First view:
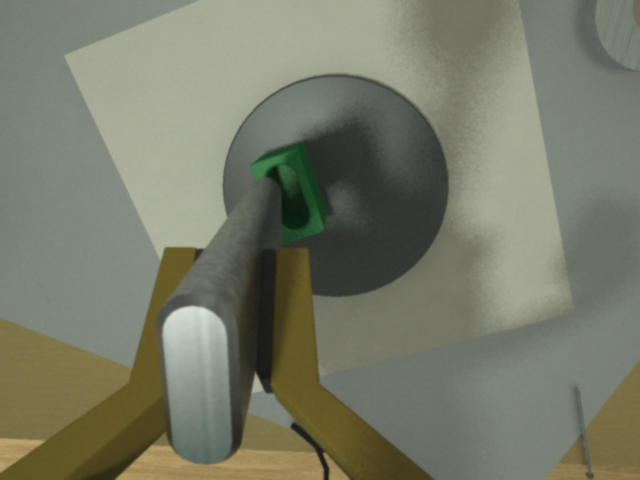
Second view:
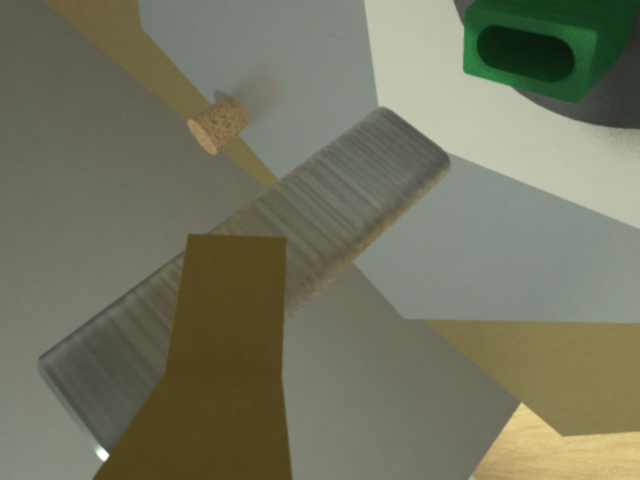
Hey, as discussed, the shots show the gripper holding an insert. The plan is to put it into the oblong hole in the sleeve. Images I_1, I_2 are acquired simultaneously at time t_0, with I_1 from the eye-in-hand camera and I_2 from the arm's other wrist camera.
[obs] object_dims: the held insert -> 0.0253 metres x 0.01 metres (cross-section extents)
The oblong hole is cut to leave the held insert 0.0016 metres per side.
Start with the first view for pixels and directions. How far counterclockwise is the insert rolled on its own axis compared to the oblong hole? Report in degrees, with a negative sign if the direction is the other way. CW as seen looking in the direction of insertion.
-19
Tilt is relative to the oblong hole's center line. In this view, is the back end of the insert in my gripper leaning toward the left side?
No
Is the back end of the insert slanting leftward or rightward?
It slants rightward.
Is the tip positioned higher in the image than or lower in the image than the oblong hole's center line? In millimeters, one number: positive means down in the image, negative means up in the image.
-4
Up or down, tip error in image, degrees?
Down 2°
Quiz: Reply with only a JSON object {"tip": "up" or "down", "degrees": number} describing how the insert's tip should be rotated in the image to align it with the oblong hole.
{"tip": "up", "degrees": 2}
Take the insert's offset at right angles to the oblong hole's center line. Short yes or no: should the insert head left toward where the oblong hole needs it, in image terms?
No
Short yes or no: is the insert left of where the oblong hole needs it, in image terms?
Yes
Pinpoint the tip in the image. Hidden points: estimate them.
(266, 215)
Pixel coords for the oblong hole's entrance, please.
(287, 198)
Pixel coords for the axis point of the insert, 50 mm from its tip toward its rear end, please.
(245, 269)
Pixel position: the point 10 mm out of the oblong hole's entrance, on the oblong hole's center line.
(284, 204)
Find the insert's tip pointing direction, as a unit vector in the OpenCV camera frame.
[-0.02, -0.29, 0.96]
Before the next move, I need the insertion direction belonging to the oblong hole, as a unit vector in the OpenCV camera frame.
[0.06, -0.32, 0.94]
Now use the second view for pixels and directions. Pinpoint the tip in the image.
(412, 139)
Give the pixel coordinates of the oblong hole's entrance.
(520, 55)
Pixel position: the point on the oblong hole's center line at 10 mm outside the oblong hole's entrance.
(500, 75)
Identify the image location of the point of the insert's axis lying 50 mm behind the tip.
(264, 261)
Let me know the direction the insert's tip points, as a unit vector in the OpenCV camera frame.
[0.70, -0.60, 0.39]
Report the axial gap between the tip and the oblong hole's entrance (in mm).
42 mm
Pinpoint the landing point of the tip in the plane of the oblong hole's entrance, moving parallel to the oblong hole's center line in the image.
(504, 52)
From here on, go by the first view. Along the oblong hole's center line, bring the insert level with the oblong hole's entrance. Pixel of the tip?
(284, 188)
